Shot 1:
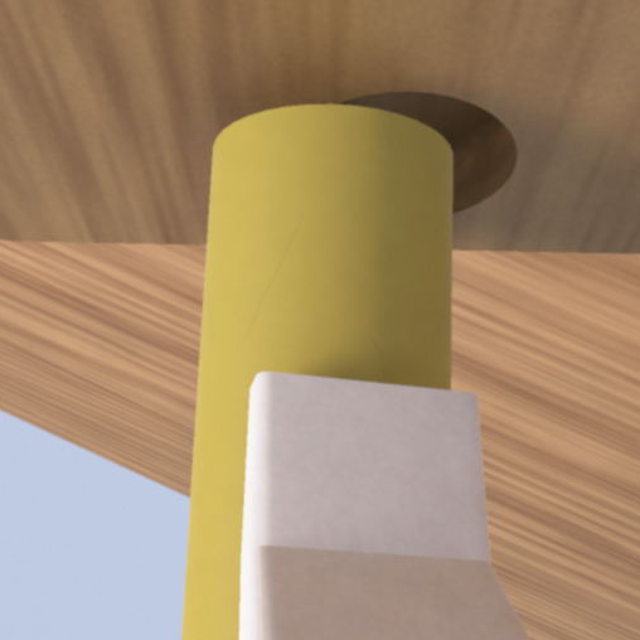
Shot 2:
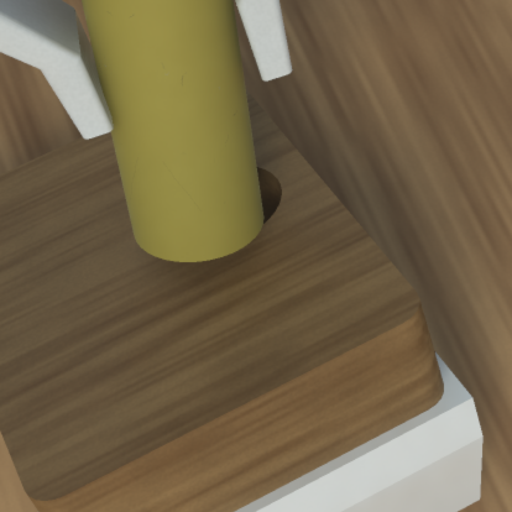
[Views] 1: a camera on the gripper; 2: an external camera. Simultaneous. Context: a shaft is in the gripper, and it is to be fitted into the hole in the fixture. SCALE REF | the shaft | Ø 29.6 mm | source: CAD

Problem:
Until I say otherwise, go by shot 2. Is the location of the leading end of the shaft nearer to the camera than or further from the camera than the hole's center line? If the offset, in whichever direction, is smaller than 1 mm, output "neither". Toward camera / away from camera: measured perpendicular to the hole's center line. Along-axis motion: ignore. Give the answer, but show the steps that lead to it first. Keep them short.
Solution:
Shot 2: leading end at (198, 223), hole at (219, 205)
Shot 1: leading end at (332, 158), hole at (401, 163)
Let g be the gap along the axis, d the offset away from shot 2's camera, and s the offset to the right in shot 2
s ≈ -6.1 mm
In shot 2 it looks -2.0 mm out along the axis: 0.82 g + 0.57 d + 0.01 s = -2.0
In shot 1 it looks -8.5 mm across the axis (right is positive): 0.98 d - 0.2 s = -8.5
Solving: g = 4.5 mm, d = -9.9 mm
Final answer: nearer

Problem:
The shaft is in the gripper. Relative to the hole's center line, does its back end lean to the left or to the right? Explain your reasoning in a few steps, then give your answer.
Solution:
Leading end at (198, 223)
50 mm back along its center line: (161, 17)
If it were straight, that would be at (117, 31)
The difference has a component of 45.7 px to the right
At about 4.97 px/mm, that's 45.7 / 4.97 = 9.2 mm
Its back end leans asin(9.2 / 50) = 11° that way, so its leading end points to the left
Final answer: right

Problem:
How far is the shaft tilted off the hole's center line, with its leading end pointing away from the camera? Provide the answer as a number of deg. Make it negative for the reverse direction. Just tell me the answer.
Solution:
-1
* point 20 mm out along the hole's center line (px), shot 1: (401, 299)
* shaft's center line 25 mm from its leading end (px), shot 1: (325, 355)
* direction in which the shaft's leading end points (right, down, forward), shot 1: [0.04, -0.97, 0.22]
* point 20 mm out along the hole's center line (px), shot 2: (191, 136)
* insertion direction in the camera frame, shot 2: [0.20, 0.65, 0.73]
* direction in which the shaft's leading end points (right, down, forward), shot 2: [0.03, 0.72, 0.69]
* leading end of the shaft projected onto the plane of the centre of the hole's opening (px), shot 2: (205, 238)
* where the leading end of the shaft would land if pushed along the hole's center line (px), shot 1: (333, 129)

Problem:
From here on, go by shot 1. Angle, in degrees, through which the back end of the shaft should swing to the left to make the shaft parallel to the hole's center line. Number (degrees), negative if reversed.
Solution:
-1

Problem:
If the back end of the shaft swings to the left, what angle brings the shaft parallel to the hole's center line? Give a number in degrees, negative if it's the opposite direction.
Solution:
-1

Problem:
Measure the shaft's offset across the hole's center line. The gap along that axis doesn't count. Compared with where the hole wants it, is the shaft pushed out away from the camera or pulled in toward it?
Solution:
Pulled in
